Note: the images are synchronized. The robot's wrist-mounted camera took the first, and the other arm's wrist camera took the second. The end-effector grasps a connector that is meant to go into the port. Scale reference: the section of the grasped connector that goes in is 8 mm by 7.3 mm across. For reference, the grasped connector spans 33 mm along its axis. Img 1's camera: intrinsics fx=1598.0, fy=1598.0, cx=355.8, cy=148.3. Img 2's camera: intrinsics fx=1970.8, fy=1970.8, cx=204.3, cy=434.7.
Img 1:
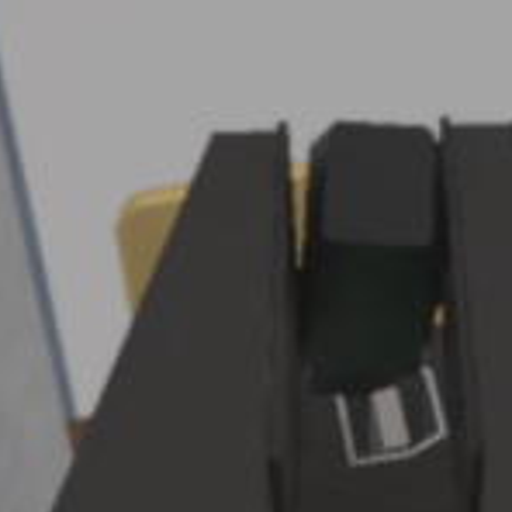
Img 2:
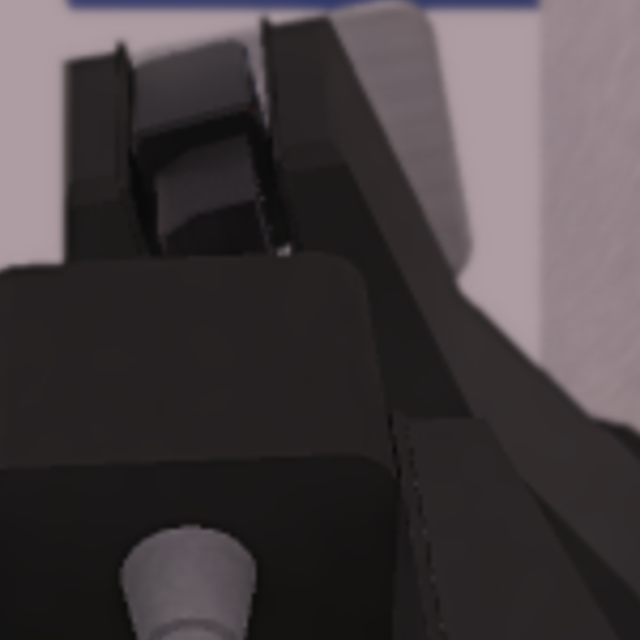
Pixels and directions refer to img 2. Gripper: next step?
Swing the connector's rear end 11 degrees toward the viewer, pivoting on its tip. Twist it 13 degrees anticlockwise, as seen from its rear end. Move the connector 3 mm to the left. Then slide it straight in.
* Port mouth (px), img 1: [389, 409]
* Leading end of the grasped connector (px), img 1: [354, 353]
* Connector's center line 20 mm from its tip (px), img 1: [368, 260]
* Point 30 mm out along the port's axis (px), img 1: [399, 214]
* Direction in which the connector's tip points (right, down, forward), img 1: [-0.05, 0.45, 0.89]
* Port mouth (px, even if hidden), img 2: [178, 355]
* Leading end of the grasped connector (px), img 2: [220, 259]
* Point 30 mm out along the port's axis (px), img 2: [168, 116]
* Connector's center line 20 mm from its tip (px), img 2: [208, 154]
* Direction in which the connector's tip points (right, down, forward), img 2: [0.04, 0.49, -0.87]
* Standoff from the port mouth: 10 mm
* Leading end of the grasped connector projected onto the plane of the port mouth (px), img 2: [226, 347]
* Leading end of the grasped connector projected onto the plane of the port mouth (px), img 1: [354, 410]

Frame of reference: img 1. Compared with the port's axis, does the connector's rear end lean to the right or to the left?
Right

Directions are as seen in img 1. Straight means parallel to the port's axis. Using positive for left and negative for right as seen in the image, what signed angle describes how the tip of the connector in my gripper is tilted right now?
3°
